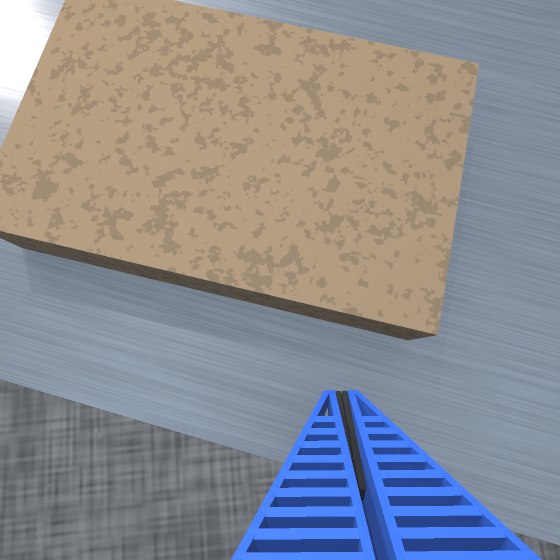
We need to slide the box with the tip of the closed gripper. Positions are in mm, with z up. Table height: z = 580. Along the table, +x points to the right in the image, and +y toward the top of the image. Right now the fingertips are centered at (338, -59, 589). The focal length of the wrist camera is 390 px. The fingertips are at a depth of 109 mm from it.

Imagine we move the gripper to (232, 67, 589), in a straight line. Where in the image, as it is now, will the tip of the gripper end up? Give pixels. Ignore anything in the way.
(21, 18)

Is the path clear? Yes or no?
No

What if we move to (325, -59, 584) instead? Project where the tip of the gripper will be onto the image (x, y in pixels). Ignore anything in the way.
(290, 395)
